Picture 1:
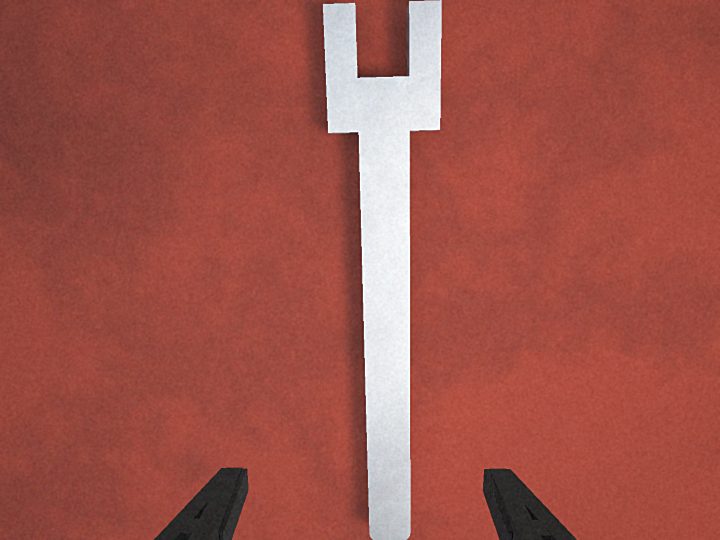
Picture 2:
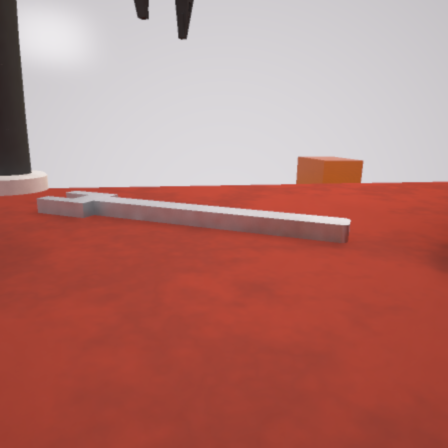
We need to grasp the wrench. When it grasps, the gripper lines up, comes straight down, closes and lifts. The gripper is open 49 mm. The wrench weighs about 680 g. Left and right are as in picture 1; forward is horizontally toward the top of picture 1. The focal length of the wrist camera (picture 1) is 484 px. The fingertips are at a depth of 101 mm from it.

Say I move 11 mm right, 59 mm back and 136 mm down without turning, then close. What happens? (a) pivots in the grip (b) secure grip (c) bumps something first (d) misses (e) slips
a

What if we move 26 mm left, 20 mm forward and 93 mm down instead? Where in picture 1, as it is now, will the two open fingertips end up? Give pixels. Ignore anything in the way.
(235, 272) and (362, 272)

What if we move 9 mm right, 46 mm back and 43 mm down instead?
(316, 514) and (470, 514)

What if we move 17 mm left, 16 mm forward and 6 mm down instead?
(169, 395) and (398, 396)

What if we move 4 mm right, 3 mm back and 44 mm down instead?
(297, 390) and (461, 390)
